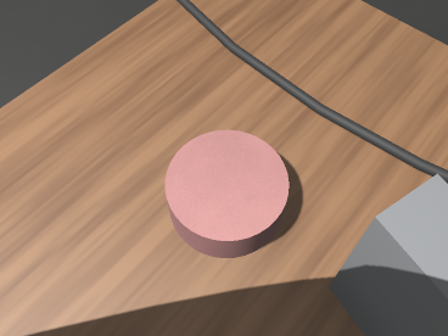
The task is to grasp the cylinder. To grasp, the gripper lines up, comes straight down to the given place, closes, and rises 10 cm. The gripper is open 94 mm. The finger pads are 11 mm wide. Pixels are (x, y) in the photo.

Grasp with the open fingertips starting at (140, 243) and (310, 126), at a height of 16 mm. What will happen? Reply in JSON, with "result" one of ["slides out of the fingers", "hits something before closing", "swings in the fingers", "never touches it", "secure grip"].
{"result": "secure grip"}
